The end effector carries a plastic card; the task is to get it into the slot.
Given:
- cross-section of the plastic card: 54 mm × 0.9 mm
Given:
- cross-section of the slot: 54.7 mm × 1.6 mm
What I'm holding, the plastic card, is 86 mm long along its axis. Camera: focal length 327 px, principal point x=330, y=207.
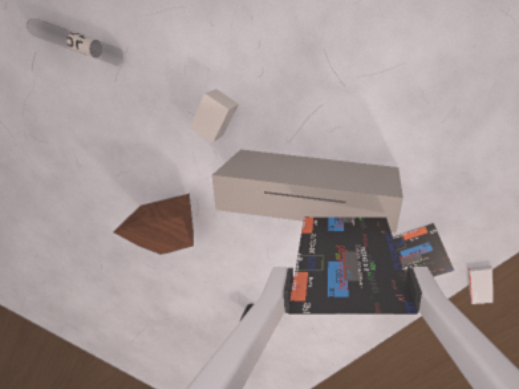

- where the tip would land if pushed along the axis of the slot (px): x=345, y=213
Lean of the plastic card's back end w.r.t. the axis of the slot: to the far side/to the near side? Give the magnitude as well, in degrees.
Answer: 4.2 degrees to the near side
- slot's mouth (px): x=304, y=197
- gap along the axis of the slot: 5.3 mm
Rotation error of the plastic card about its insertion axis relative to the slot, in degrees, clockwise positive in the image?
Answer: -4.3
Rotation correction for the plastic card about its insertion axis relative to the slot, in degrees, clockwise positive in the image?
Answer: +4.3
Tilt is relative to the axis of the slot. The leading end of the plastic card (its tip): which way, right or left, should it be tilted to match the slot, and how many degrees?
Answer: Right, 6.3°
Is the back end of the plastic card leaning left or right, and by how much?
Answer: Right, 6.3°
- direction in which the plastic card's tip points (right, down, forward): [0.00, -0.44, 0.90]
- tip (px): x=344, y=217
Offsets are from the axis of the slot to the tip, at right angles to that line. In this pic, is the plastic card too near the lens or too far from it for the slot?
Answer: Too far
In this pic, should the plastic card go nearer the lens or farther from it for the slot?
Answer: Nearer
